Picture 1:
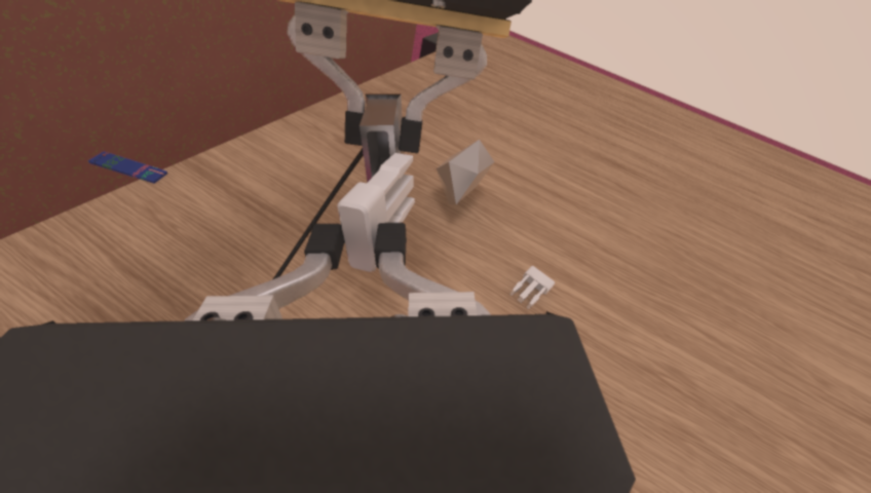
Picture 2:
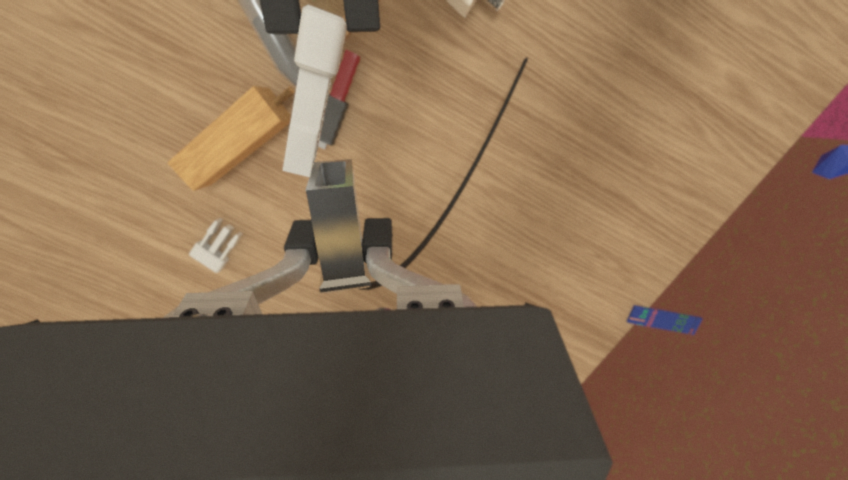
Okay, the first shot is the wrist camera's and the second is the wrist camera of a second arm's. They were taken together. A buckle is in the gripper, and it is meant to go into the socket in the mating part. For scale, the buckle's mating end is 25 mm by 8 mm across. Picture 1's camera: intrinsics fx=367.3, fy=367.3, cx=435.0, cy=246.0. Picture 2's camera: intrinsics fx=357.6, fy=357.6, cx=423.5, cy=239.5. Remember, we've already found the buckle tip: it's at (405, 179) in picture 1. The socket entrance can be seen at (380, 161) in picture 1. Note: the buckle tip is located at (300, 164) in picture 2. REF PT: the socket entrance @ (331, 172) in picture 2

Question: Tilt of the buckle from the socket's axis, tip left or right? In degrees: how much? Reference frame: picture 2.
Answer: 20° left

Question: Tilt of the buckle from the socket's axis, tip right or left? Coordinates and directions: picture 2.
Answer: left

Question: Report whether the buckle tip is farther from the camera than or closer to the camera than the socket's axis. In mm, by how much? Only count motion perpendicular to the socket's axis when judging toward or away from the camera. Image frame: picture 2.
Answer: 8.6 mm farther

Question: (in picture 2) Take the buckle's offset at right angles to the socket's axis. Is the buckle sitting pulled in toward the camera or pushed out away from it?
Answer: Pushed out away from the camera, 8.6 mm.

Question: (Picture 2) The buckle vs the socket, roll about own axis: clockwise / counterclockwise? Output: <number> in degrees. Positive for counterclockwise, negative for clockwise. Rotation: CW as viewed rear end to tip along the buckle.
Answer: 0
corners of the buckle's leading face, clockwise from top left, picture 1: (394, 152), (412, 155), (414, 203), (398, 199)
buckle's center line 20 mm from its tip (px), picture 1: (385, 204)
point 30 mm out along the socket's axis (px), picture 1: (372, 201)
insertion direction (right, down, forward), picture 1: [-0.03, -0.64, 0.77]
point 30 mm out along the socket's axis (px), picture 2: (314, 66)
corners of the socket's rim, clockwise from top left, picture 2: (320, 163), (345, 160), (345, 184), (314, 187)
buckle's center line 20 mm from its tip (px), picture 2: (312, 101)
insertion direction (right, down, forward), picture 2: [0.03, 0.89, 0.46]
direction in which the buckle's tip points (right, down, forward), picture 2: [-0.31, 0.87, 0.38]
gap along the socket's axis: 1.6 mm
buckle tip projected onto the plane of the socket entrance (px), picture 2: (301, 168)
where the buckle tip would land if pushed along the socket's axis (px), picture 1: (405, 177)
